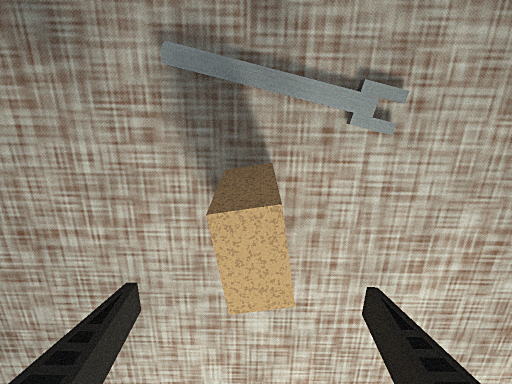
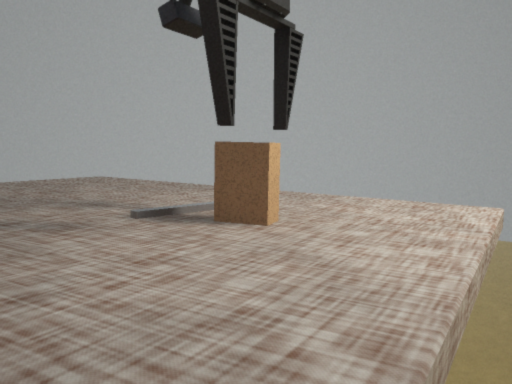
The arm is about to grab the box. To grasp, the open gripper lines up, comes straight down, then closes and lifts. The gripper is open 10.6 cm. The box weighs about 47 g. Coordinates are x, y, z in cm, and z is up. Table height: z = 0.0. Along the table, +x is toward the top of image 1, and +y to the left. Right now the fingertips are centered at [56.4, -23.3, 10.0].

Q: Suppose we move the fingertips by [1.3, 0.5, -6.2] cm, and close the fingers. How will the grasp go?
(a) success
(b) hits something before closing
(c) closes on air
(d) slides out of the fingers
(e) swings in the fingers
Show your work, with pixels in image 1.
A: Open fingertips: [165, 216] and [324, 220]
Their height above the table: 3.8 cm
Way in: clear.
The fingers overlap it by 4.7 cm from their tips.
Width at the pads: 3.9 cm
Once gripped, the pads press on it about 5° from head-on.
Weight: about 47 g
Center of mass: [254, 226], 0.4 cm horizontally from the middle of where it's gripped
The pads can hold that.
Answer: a
